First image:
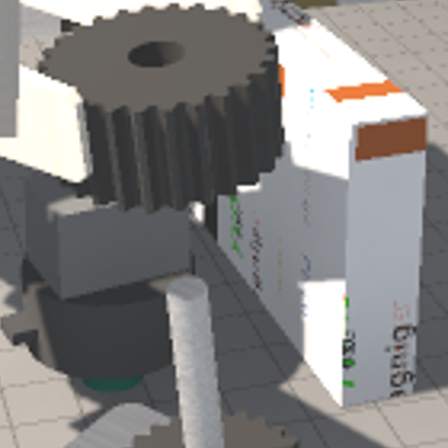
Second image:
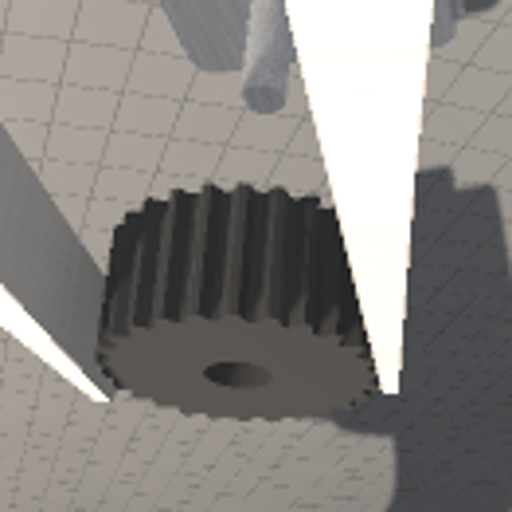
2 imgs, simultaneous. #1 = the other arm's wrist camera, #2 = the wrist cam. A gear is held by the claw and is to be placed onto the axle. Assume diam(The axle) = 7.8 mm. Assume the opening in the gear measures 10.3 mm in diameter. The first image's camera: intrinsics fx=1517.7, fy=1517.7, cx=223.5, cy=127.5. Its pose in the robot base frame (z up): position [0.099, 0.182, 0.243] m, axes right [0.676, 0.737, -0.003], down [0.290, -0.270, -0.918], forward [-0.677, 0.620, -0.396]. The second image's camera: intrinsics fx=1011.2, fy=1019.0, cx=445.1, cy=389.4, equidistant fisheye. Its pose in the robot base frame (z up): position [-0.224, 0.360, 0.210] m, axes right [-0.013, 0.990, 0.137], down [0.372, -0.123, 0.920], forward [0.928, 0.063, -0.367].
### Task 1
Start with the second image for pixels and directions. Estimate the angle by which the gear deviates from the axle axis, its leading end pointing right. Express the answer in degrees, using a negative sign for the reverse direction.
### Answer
0

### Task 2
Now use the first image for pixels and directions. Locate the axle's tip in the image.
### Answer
(186, 288)

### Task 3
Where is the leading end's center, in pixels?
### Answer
(168, 150)

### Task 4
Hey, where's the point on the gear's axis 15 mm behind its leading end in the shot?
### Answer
(159, 76)

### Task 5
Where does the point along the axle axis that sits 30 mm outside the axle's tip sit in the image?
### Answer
(171, 150)

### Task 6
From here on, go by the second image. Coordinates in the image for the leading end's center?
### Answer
(247, 255)

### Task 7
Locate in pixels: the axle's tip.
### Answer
(262, 100)

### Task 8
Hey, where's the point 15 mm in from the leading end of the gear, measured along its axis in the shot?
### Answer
(240, 347)

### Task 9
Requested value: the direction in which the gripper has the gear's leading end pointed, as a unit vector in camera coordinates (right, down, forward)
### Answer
[-0.01, -0.94, 0.35]

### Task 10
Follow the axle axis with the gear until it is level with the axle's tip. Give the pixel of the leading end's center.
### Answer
(261, 97)

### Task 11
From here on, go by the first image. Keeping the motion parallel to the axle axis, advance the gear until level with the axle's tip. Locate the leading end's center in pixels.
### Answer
(184, 287)
